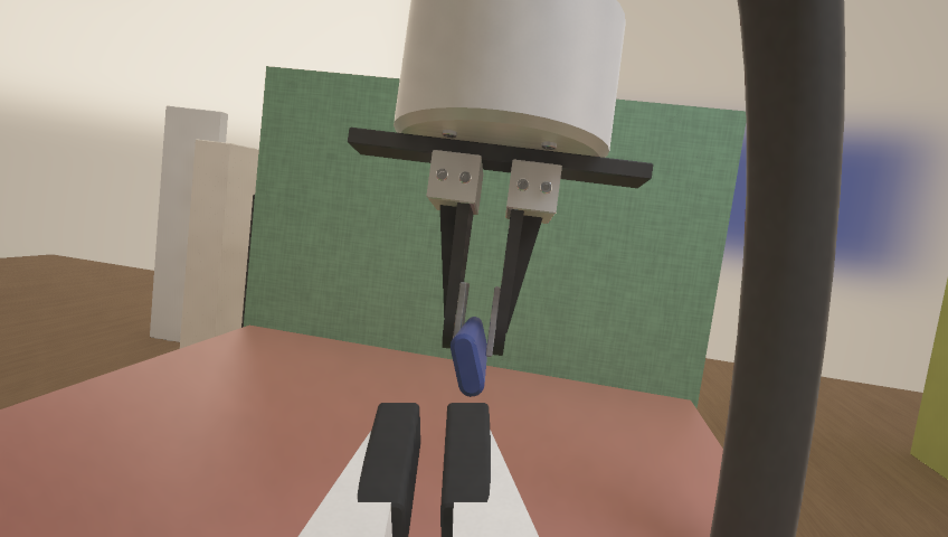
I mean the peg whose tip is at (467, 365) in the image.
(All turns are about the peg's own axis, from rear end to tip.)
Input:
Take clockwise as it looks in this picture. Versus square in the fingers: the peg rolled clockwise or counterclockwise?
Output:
counterclockwise
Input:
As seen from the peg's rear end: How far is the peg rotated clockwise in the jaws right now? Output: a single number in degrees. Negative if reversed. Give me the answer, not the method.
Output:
20
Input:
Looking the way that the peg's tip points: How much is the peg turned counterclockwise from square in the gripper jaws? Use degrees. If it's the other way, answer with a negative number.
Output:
-20
